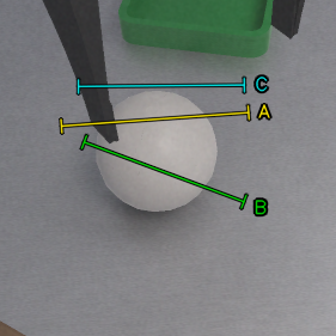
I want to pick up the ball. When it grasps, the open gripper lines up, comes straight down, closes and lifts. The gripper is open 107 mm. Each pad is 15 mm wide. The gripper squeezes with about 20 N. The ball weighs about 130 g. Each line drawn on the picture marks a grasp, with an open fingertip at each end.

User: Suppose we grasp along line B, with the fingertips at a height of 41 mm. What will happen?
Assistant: It's held firmly, and lifts cleanly.
